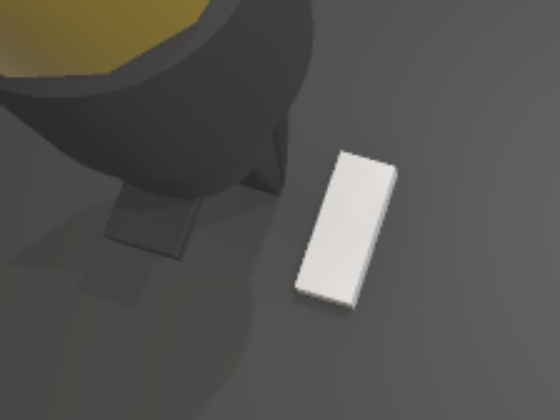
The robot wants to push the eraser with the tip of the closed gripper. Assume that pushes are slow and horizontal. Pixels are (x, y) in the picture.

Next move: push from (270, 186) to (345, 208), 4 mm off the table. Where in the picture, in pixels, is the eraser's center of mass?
(347, 229)

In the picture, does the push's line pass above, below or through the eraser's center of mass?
Above it

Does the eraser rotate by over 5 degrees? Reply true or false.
true
